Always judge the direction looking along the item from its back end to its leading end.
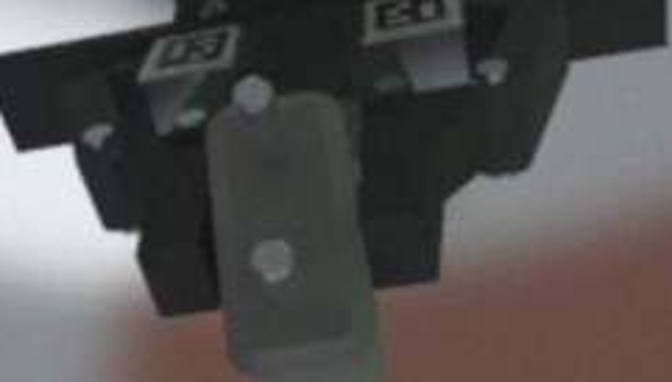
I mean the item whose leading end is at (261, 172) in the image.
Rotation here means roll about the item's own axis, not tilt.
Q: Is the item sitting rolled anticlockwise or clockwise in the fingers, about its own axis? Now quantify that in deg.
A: Clockwise, 3°

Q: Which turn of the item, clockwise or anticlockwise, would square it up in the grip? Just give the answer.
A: Anticlockwise
